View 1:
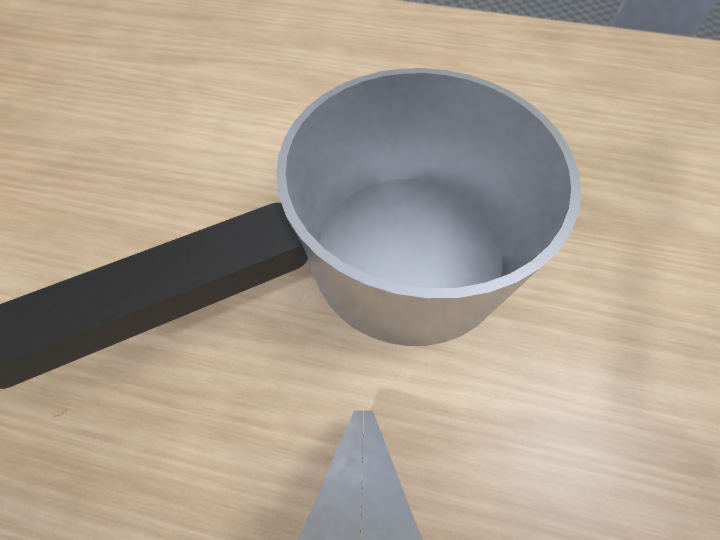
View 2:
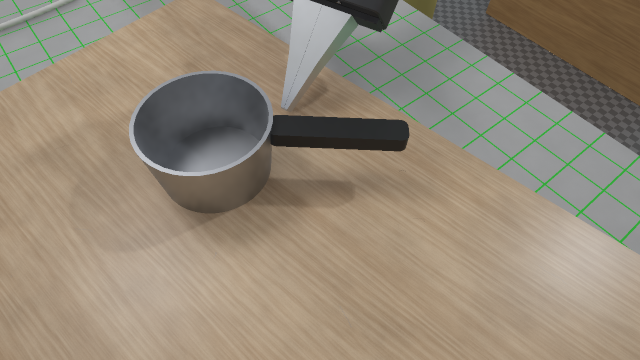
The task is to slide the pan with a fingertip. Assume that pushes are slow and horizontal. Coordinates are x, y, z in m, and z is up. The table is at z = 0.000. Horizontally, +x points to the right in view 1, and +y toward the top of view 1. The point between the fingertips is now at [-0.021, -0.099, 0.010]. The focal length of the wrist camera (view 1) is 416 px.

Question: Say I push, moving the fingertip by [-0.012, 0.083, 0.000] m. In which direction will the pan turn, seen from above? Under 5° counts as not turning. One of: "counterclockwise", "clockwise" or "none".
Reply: clockwise
